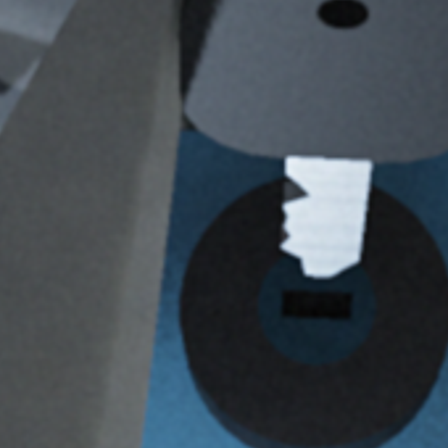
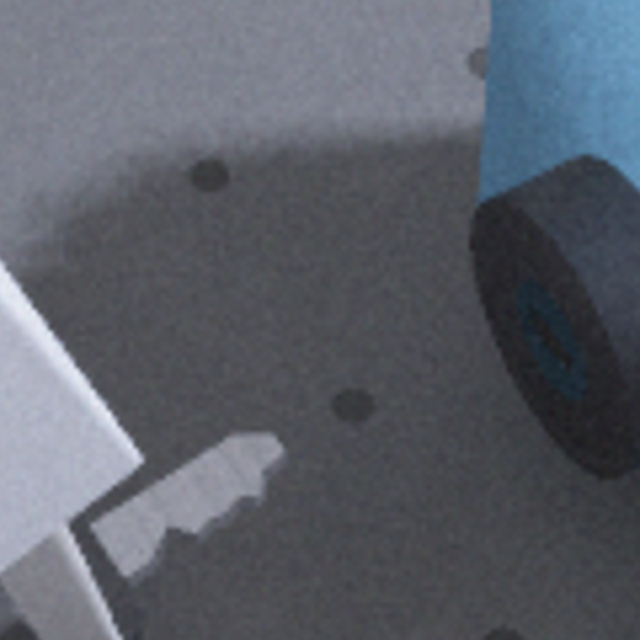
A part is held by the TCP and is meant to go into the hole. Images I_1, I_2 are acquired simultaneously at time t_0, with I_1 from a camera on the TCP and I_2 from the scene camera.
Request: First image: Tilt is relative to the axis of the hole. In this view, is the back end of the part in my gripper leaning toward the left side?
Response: No

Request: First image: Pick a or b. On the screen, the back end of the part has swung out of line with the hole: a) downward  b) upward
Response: b

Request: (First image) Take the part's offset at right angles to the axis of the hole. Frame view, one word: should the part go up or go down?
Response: up
